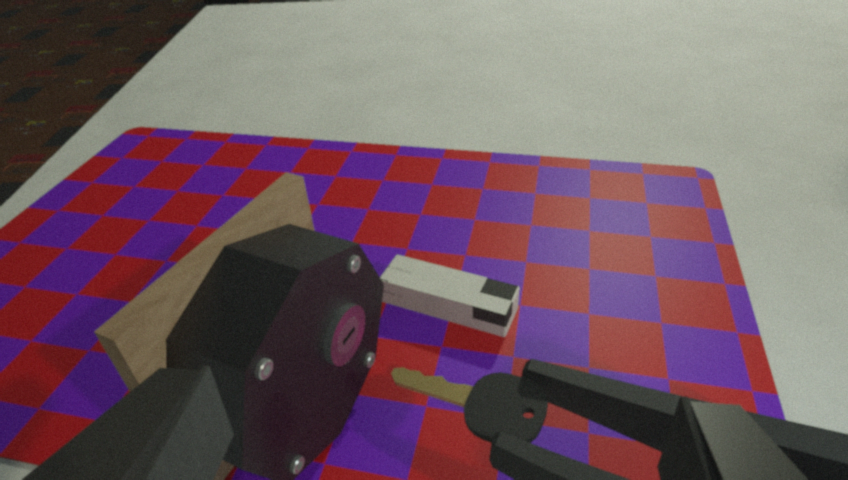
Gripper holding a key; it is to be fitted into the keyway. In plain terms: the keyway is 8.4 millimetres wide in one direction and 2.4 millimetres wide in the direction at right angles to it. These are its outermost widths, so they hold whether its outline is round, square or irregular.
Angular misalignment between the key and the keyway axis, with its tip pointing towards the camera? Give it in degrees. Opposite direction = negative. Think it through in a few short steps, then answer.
If it were straight, the key would be seen about 70° from end-on
It's seen about 66° from end-on
Its rear end leans 70 - 66 = 4° closer to the camera, so its tip points farther from the camera
=> -4
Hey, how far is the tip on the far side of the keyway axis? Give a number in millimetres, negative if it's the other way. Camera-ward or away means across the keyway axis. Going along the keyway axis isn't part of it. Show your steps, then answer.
Tip at (393, 372), keyway at (348, 335)
Gap along the axis ≈ 22.2 mm
Pushed straight in, it lands at (340, 352)
Its miss has a component of 1.7 px closer to the camera
Scale that way ≈ 1.17 px/mm
Offset = 1.7 / 1.17 = 1.5 mm
=> -1.5
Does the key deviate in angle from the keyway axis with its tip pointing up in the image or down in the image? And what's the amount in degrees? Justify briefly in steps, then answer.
Tip at (393, 372)
50 mm back along its center line: (529, 415)
If it were straight, that would be at (529, 422)
The difference has a component of 7.0 px up in the image
At about 3.2 px/mm, that's 7.0 / 3.2 = 2.2 mm
Its rear end leans asin(2.2 / 50) = 3° that way, so its tip points down in the image
=> 3° down
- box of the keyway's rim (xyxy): [342, 325, 355, 345]
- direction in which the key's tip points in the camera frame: [-0.89, -0.18, 0.42]
